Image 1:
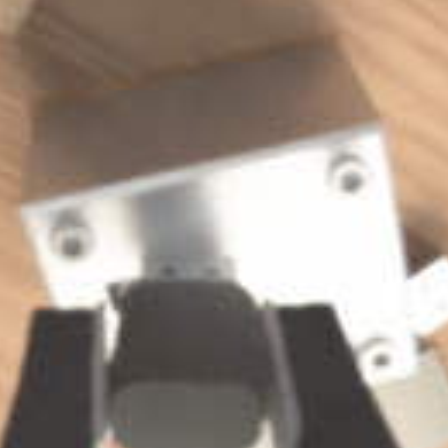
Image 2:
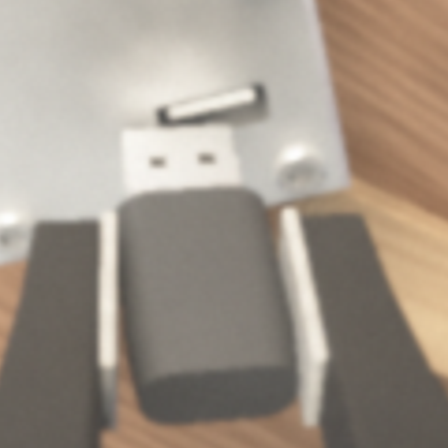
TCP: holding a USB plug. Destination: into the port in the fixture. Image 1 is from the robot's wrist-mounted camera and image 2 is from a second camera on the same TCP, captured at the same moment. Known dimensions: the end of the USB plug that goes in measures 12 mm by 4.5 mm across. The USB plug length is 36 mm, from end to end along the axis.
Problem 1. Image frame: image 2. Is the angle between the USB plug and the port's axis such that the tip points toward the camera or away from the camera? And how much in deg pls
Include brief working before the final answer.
Tip at [175, 141]
30 mm back along its center line: [211, 349]
If it were straight, that would be at [190, 317]
The difference has a component of 37.3 px away from the camera
At about 7.98 px/mm, that's 37.3 / 7.98 = 4.7 mm
Its tail end leans asin(4.7 / 30) = 9° that way, so its tip points toward the camera
Answer: Toward, 9 deg
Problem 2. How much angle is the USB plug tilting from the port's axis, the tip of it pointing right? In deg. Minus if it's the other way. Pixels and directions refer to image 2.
-3
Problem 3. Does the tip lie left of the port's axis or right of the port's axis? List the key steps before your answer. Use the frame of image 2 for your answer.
Tip at [175, 141], port at [213, 113]
Gap along the axis ≈ 0.8 mm
Pushed straight in, it lands at [175, 137]
Its miss has a component of 40.7 px left
Scale that way ≈ 8.88 px/mm
Offset = 40.7 / 8.88 = 4.6 mm
Answer: Left
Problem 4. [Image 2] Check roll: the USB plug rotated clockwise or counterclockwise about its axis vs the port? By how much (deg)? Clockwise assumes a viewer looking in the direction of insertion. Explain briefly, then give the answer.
Across its tip, its midline runs from [122, 145] to [228, 138]
Matched to the port, that would run from [124, 154] to [227, 128]
So it's rolled about 14° clockwise
Answer: Clockwise, 14 deg
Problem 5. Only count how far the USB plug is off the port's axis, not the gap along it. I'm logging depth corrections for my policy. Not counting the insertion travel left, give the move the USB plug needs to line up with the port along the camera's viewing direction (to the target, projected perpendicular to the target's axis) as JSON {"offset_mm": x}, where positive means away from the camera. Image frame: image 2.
{"offset_mm": -2.6}
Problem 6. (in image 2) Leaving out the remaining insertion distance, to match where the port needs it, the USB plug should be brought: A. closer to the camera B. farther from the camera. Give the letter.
A
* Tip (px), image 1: [189, 270]
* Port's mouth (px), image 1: [155, 288]
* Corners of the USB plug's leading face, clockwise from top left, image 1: [141, 253], [238, 254], [237, 288], [141, 286]
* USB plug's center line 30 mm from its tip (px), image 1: [186, 391]
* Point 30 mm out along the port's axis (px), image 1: [163, 445]
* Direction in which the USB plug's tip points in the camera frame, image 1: [0.08, -0.31, 0.95]
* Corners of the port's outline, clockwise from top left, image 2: [153, 107], [263, 81], [272, 119], [164, 144]
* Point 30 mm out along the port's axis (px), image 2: [237, 284]
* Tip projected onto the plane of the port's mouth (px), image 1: [189, 267]
